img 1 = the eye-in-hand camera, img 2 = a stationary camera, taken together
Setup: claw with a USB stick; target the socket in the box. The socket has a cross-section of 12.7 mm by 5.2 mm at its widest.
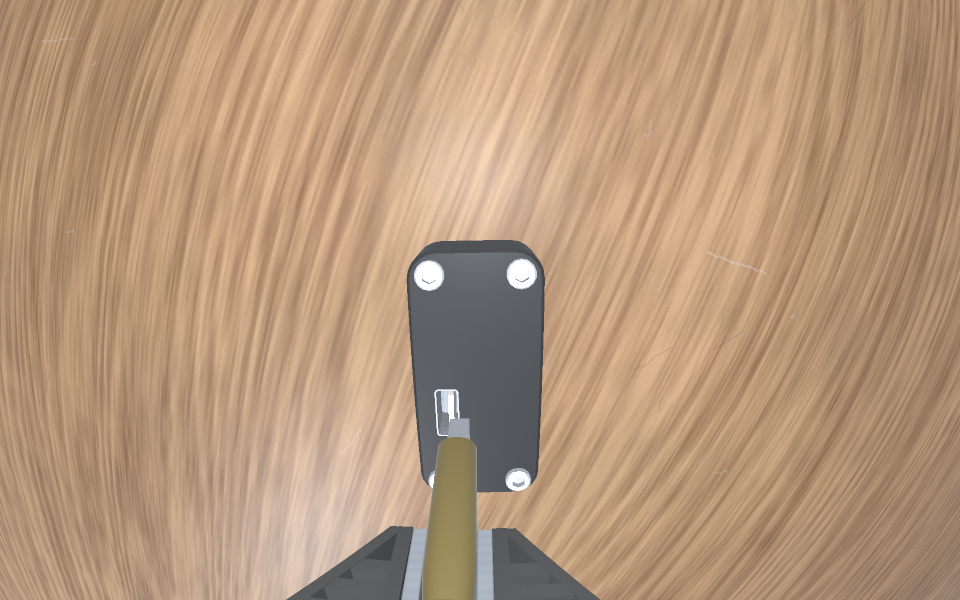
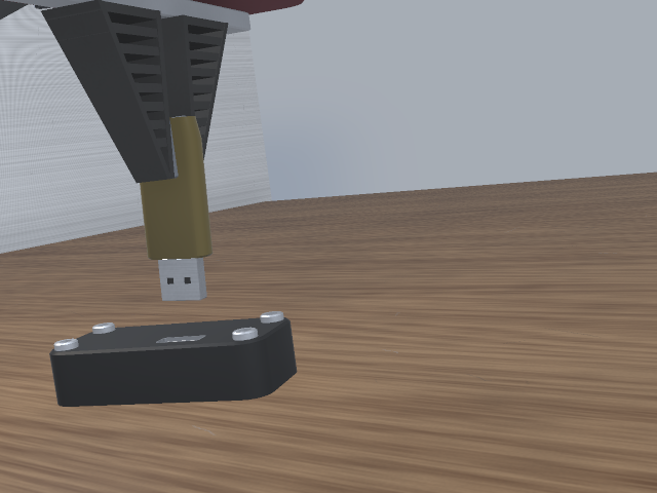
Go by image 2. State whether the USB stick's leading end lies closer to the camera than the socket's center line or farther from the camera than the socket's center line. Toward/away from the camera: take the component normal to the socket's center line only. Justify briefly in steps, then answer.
Image 2: tip at (184, 299), socket at (180, 339)
Image 1: tip at (460, 439), socket at (447, 413)
Let g be the gap along the axis, d the offset away from image 2's camera, and s the offset to the right in image 2
s ≈ 2.7 mm
In image 2 it looks 10.8 mm out along the axis: 0.98 g + 0.19 d = 10.8
In image 1 it looks 3.6 mm across the axis (right is positive): 0.8 d + 0.6 s = 3.6
Solving: g = 10.5 mm, d = 2.5 mm
So: Farther
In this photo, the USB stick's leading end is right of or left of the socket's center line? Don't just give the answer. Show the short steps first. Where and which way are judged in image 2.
Tip at (184, 299), socket at (180, 339)
Gap along the axis ≈ 10.5 mm
Pushed straight in, it lands at (190, 335)
Its miss has a component of 9.6 px right
Scale that way ≈ 3.62 px/mm
Offset = 9.6 / 3.62 = 2.7 mm
So: Right
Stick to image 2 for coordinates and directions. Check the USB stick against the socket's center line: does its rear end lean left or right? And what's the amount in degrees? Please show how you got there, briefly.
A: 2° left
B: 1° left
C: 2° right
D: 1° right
Tip at (184, 299)
30 mm back along its center line: (173, 192)
If it were straight, that would be at (169, 193)
The difference has a component of 4.6 px right
At about 3.66 px/mm, that's 4.6 / 3.66 = 1.3 mm
Its rear end leans asin(1.3 / 30) = 2° that way, so its tip points left
So: C
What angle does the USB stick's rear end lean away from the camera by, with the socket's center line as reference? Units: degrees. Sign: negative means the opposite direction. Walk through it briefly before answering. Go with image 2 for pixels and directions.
If it were straight, the USB stick would be seen about 81° from end-on
It's seen about 80° from end-on
Its rear end leans 81 - 80 = 1° closer to the camera, so its tip points farther from the camera
So: -1
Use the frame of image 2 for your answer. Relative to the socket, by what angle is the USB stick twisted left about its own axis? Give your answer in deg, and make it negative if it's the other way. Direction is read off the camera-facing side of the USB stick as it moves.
1
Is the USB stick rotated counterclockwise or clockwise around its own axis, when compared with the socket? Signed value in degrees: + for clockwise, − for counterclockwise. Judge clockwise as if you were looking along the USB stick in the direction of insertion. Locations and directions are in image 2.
1
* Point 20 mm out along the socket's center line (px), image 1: (441, 458)
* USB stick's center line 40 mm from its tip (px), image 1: (452, 576)
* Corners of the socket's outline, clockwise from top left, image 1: (435, 390), (456, 390), (458, 434), (438, 434)
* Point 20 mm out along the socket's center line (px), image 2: (170, 268)
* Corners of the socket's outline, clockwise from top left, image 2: (156, 342), (164, 338), (205, 335), (197, 340)
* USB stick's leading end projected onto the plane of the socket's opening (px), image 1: (461, 417)
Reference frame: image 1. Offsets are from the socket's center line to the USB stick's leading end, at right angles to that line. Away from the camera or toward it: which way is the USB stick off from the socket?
away
